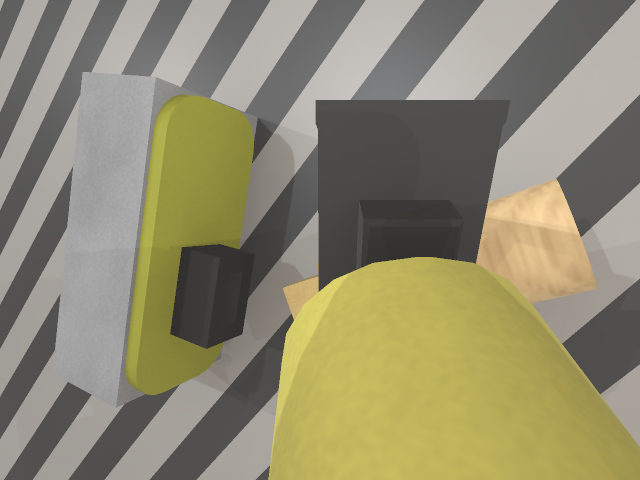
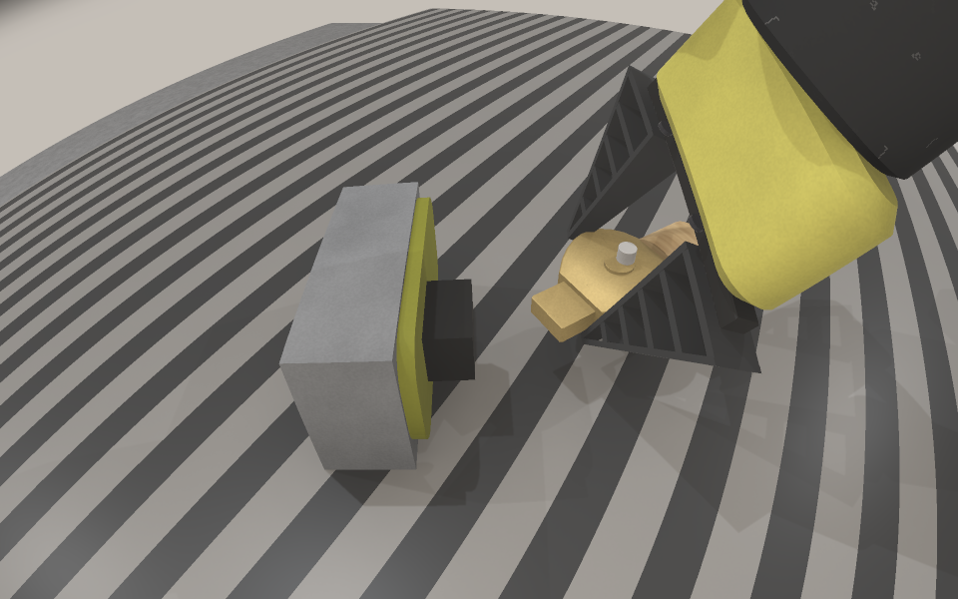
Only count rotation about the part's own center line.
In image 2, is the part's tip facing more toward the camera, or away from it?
toward
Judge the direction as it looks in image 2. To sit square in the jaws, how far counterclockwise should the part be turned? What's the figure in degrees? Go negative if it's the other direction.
-19
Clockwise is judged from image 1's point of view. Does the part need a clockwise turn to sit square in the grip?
no
